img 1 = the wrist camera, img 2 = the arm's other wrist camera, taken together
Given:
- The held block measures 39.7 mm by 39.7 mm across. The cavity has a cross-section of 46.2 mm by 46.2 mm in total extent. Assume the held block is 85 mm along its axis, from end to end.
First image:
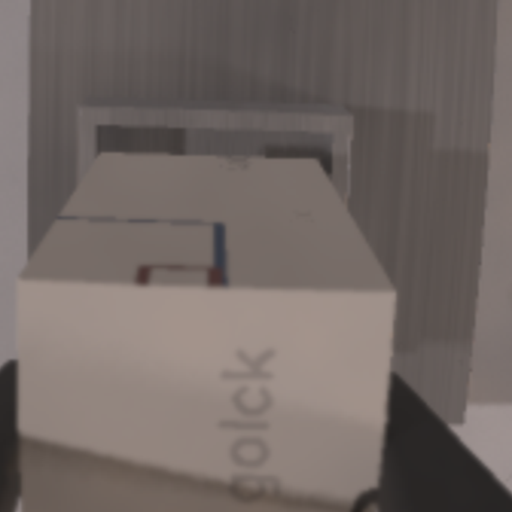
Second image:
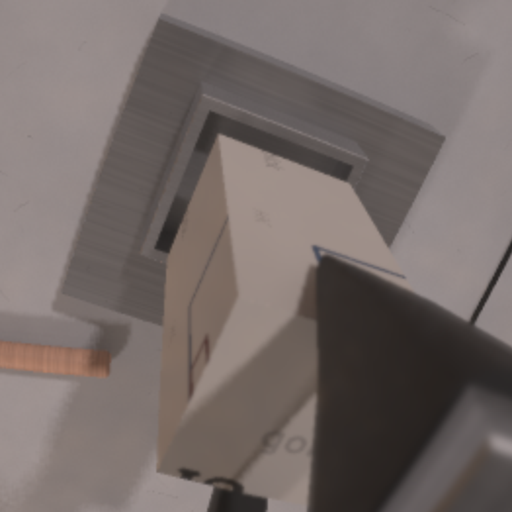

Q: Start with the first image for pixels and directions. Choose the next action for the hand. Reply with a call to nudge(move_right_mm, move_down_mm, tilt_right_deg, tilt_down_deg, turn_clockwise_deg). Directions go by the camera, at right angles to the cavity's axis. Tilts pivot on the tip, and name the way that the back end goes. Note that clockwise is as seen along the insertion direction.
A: nudge(1.0, -0.1, 0, 0, 0)

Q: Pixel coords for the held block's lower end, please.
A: [205, 260]

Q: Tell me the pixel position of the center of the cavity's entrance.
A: [210, 244]

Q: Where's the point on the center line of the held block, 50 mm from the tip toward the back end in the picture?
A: [203, 352]

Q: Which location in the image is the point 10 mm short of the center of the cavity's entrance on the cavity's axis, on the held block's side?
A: [210, 257]

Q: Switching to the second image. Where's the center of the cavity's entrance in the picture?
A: [252, 207]

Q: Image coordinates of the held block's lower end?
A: [257, 221]

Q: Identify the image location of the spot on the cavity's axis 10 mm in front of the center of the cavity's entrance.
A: [255, 221]

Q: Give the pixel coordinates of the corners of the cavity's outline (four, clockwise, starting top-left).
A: [209, 110], [353, 166], [291, 293], [153, 248]

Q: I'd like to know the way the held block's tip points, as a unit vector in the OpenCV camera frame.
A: [-0.12, -0.36, 0.93]

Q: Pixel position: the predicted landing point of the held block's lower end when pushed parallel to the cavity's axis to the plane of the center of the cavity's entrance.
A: [253, 204]

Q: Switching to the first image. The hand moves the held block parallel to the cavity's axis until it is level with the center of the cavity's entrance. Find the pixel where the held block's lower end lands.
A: [205, 245]
